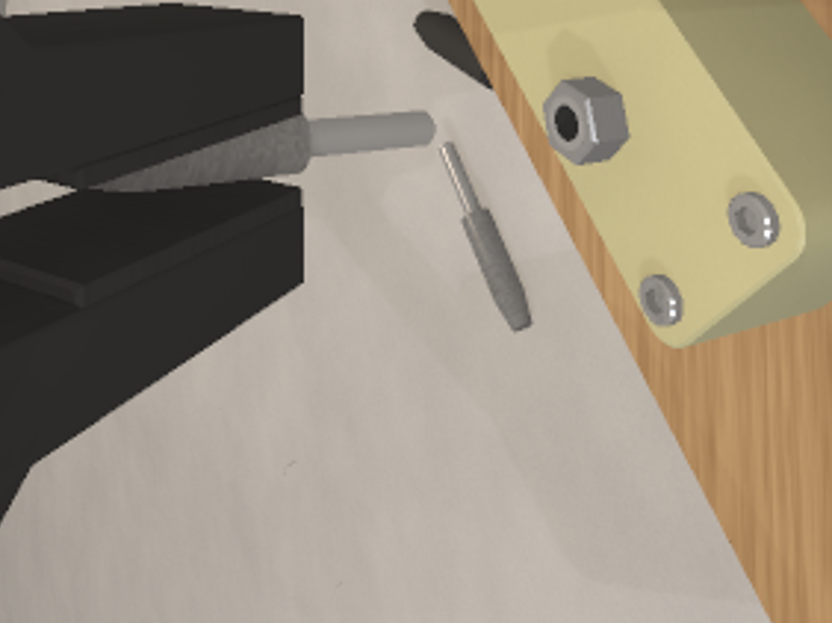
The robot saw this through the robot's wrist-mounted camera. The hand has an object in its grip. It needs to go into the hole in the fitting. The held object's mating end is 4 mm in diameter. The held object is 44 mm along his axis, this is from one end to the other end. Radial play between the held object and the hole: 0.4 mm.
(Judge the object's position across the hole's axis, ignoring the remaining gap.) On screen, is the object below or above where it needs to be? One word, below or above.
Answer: above

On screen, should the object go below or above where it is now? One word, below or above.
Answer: below

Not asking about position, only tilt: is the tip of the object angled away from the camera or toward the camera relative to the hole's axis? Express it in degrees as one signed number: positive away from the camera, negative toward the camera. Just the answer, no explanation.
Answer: +5

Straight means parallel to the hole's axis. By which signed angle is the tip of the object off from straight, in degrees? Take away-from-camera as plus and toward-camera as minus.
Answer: +5°

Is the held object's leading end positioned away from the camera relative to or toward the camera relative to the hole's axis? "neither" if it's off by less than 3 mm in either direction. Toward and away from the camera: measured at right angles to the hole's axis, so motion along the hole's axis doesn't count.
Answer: toward

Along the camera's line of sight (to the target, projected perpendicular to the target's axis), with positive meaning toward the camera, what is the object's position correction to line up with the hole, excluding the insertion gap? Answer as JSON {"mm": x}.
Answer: {"mm": -5.8}

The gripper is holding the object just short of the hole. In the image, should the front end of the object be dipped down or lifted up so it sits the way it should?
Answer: up

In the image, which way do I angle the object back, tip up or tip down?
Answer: Tip up
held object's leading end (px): x=427, y=127
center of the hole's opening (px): x=566, y=122
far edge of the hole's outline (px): x=555, y=124

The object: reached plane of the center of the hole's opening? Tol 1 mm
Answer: no
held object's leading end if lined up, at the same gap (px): x=404, y=146
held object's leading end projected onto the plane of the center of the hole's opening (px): x=593, y=105
